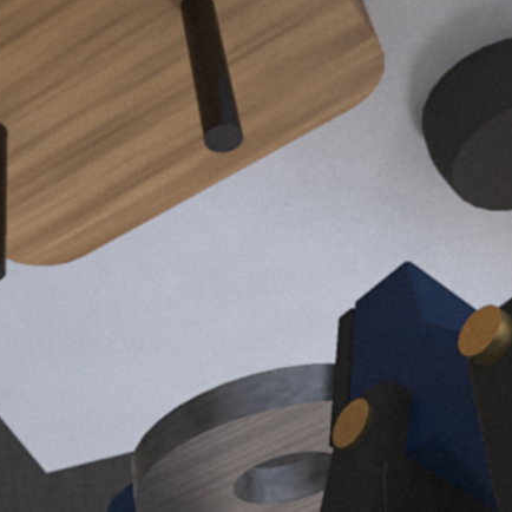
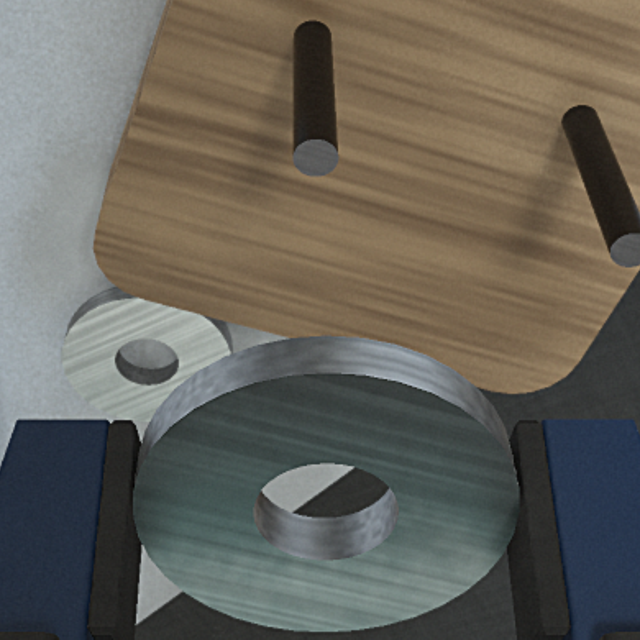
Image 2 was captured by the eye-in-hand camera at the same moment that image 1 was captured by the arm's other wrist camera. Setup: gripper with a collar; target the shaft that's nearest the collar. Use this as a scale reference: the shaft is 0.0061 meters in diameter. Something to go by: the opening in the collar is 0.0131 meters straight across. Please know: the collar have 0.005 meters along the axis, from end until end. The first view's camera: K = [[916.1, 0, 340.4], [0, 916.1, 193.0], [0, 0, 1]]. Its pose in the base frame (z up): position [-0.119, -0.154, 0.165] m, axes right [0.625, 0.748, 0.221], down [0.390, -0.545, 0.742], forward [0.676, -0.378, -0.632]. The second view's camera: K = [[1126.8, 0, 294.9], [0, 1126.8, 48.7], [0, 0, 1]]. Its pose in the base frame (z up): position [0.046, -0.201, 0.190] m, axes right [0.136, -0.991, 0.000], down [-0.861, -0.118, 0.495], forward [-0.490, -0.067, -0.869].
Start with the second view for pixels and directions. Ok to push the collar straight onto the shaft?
Yes. It's lined up and straight, so slide it straight on.
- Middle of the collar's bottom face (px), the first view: (282, 441)
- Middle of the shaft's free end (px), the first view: (223, 139)
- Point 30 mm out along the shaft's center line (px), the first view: (255, 299)
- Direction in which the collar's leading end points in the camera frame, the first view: [-0.22, -0.74, 0.63]
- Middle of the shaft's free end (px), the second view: (315, 158)
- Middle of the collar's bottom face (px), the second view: (324, 471)
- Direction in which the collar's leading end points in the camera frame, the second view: [0.00, -0.49, 0.87]
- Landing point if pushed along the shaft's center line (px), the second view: (316, 159)
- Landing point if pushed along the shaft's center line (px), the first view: (222, 138)

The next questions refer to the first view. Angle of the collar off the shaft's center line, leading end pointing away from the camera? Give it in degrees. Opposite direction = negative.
0

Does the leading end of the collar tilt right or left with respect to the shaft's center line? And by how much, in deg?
0 degrees
